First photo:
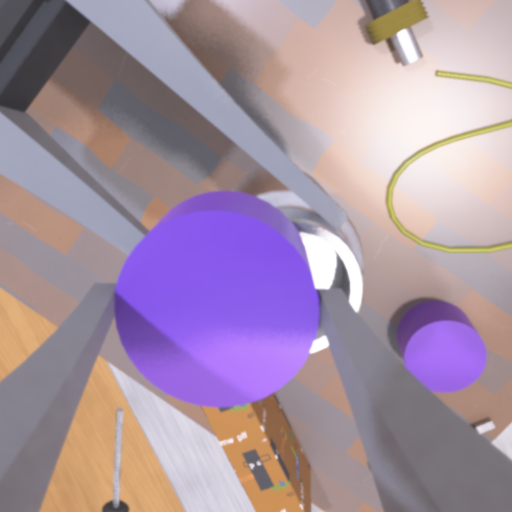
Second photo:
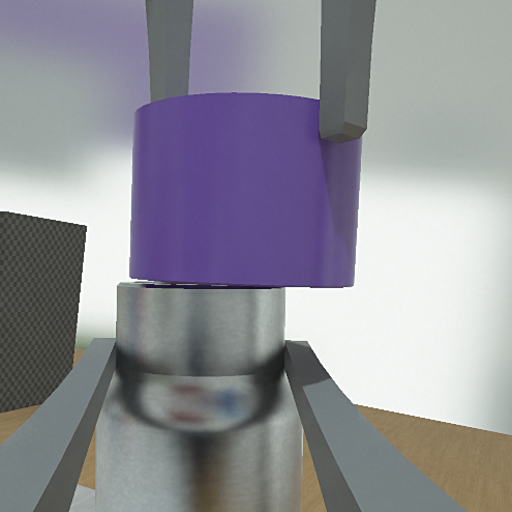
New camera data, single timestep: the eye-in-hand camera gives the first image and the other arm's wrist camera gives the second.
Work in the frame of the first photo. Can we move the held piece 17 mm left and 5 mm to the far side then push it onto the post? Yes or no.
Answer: No. That move goes the wrong way. Move the held piece 17 mm right and 5 mm to the far side. Then guide it straight on.

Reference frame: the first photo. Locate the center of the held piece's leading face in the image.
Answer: (225, 274)

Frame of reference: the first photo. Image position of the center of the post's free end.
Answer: (291, 289)

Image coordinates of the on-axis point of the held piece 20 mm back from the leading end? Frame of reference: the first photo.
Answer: (219, 297)

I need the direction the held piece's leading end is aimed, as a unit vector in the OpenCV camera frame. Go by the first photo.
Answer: [0.09, -0.21, 0.97]

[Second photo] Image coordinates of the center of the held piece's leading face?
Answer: (240, 281)

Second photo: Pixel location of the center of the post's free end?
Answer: (201, 282)

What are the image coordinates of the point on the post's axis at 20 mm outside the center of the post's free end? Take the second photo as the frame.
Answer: (202, 192)

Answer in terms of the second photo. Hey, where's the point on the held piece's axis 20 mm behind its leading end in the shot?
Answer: (244, 179)

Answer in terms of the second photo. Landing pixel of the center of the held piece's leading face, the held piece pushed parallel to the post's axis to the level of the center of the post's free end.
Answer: (240, 285)

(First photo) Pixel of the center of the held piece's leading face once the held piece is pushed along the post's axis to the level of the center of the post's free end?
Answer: (225, 273)

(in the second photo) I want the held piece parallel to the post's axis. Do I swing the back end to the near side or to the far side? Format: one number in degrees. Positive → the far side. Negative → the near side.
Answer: 0

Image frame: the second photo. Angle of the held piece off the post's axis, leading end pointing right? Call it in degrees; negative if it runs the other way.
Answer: -1
